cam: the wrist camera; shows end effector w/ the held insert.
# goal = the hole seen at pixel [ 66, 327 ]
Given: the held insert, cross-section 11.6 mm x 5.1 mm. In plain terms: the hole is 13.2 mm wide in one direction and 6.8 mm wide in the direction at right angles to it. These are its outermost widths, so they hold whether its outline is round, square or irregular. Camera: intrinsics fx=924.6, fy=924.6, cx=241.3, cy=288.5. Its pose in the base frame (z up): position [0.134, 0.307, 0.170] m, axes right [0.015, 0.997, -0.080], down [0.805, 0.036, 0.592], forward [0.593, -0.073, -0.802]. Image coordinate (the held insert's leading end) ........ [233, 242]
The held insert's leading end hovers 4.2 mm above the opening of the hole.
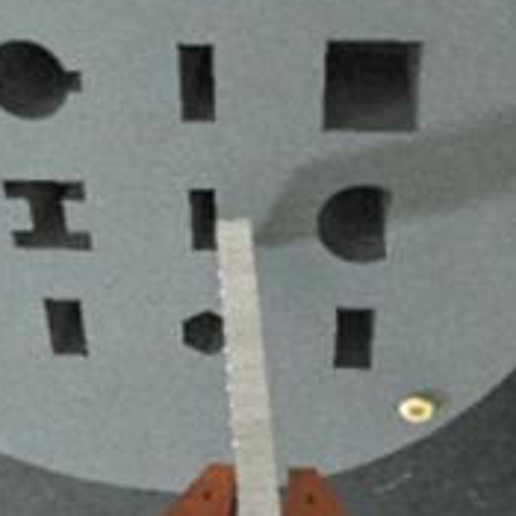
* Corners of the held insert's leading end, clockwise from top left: [216, 221], [249, 219], [250, 262], [219, 264]
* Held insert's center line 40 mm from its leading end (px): [255, 475]
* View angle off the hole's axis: 42 deg
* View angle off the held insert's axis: 53 deg
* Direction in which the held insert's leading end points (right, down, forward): [-0.08, -0.83, 0.56]
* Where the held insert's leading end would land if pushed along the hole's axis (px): [236, 228]
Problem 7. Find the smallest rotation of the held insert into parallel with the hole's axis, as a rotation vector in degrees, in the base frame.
[9, -20, 0]
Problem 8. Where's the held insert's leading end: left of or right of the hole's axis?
Right
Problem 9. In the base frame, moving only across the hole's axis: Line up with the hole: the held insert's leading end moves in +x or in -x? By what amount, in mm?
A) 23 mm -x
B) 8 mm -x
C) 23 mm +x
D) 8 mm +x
C
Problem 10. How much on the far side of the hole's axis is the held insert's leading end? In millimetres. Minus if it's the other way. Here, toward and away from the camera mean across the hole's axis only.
-31
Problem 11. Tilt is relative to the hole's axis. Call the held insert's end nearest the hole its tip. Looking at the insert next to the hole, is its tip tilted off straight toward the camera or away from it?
Its tip is tilted off toward the camera.
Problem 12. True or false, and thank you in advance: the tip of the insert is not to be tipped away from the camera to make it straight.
False
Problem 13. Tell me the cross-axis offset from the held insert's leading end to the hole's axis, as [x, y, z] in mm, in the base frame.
[22.5, -31.4, 0.0]
